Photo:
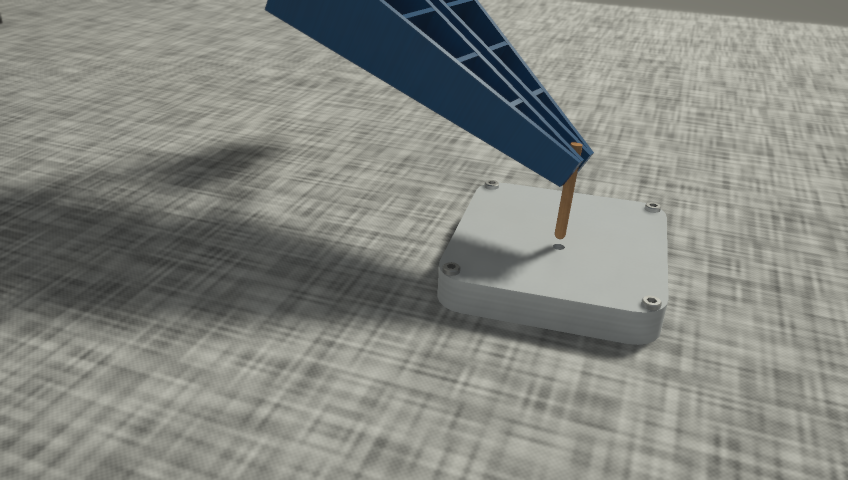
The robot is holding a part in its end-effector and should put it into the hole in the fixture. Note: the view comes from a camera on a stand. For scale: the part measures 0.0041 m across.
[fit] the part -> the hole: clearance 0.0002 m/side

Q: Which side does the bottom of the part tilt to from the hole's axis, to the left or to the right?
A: left
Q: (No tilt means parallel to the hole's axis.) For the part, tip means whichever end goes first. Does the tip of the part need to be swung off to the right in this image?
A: Yes.
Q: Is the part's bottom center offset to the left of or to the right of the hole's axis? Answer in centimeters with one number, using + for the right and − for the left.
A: -0.02
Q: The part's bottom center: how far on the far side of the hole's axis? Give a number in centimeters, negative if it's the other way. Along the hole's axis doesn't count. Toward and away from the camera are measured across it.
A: 0.12
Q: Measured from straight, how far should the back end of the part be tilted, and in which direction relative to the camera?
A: 5°, toward the camera
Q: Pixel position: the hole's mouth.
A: (558, 246)
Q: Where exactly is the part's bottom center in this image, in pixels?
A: (559, 238)
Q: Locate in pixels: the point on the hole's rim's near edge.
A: (558, 249)
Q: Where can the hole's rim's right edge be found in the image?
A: (564, 247)
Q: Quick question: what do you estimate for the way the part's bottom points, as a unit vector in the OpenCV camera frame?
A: [-0.09, 0.90, 0.42]
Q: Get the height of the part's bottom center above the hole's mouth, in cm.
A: 0.27
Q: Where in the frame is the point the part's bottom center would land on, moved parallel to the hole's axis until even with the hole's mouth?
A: (558, 245)
